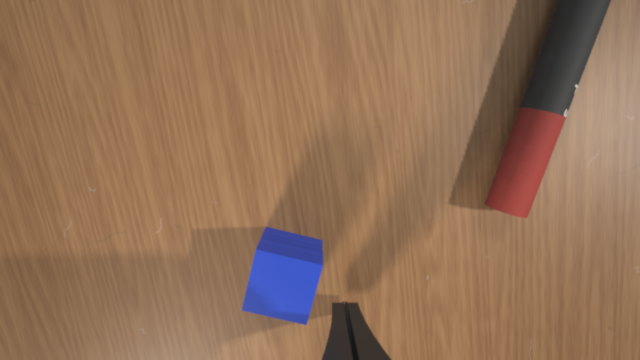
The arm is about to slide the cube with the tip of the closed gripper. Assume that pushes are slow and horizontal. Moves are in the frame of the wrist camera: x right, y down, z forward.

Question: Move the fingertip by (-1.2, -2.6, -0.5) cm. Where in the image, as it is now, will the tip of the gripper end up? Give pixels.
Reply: (317, 252)

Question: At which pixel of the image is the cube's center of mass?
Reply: (284, 272)

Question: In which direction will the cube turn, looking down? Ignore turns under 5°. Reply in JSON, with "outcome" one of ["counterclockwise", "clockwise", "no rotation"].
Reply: {"outcome": "counterclockwise"}
